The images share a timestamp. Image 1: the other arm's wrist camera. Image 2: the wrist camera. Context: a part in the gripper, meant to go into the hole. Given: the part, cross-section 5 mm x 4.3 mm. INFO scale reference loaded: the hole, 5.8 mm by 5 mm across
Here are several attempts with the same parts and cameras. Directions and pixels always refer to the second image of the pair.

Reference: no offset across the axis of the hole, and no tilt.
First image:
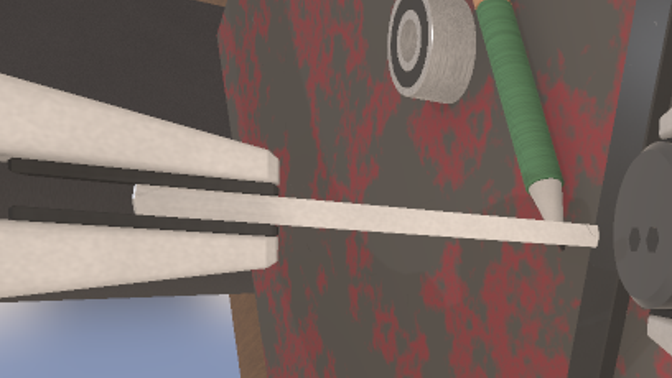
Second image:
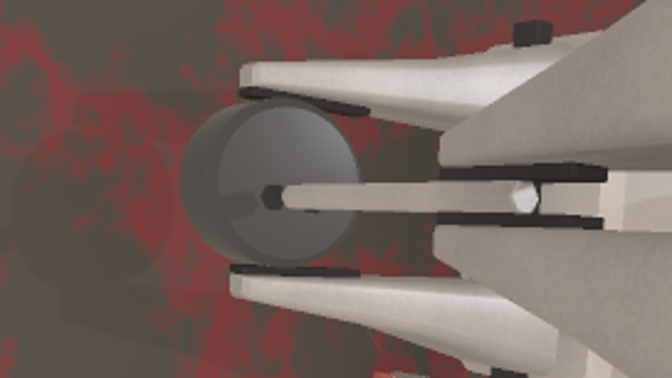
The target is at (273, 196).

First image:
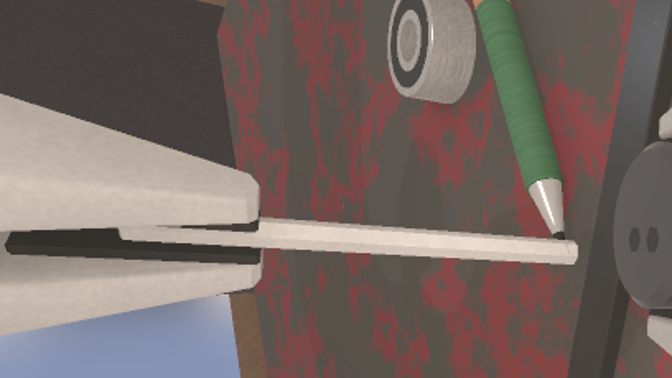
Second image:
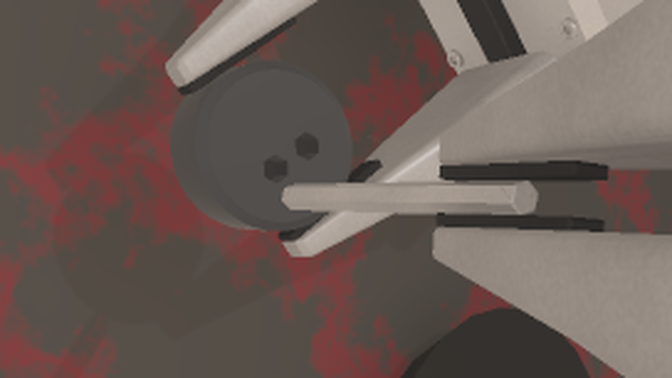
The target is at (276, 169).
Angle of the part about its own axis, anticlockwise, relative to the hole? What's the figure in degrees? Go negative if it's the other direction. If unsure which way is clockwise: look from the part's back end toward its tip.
-18
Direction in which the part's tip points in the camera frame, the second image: [-0.61, -0.10, 0.79]

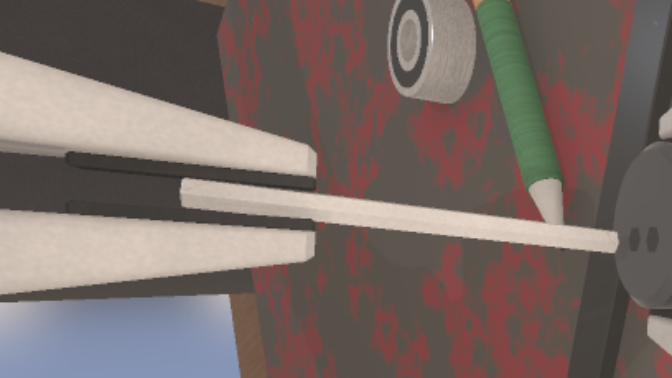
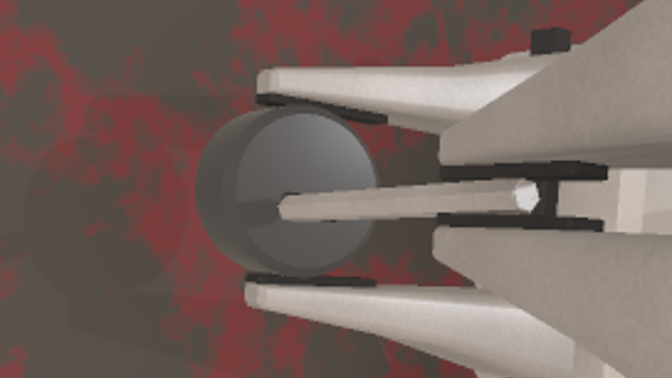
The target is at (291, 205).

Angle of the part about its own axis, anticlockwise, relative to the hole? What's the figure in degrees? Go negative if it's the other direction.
-8
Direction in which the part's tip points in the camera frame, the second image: [-0.62, -0.06, 0.78]

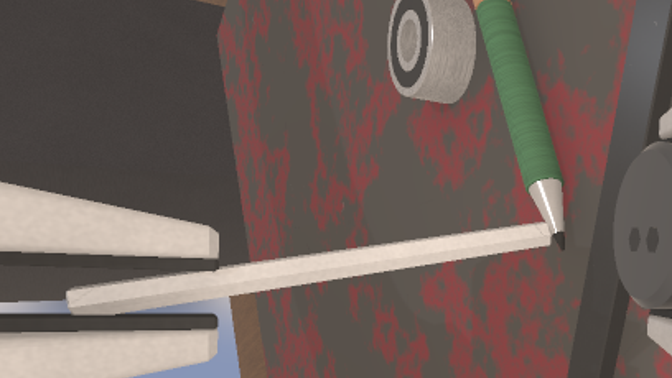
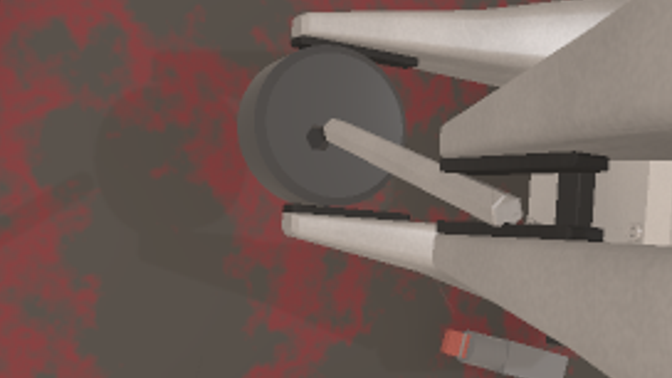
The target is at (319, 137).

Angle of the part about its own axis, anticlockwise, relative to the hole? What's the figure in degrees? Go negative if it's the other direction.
-8
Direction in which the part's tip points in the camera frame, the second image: [-0.46, -0.31, 0.83]

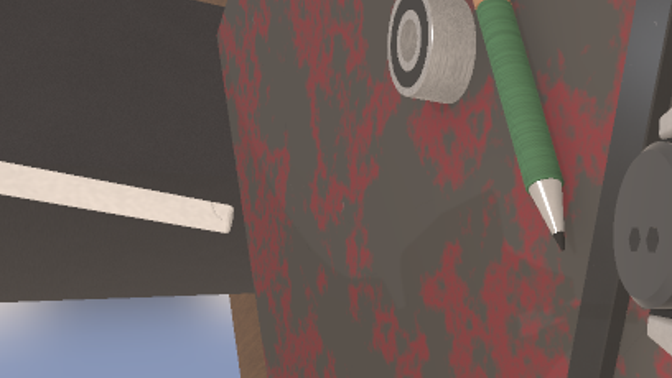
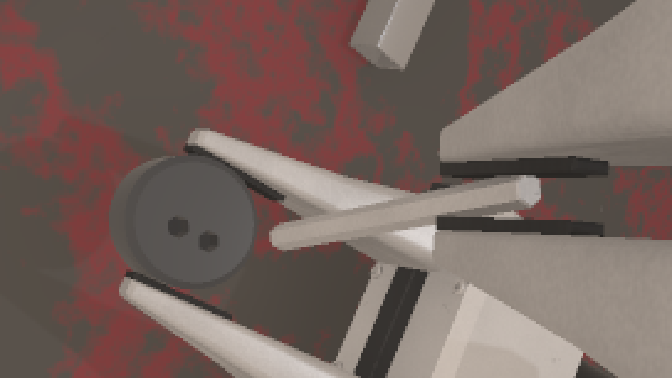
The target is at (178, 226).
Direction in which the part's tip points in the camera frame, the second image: [-0.64, 0.03, 0.77]
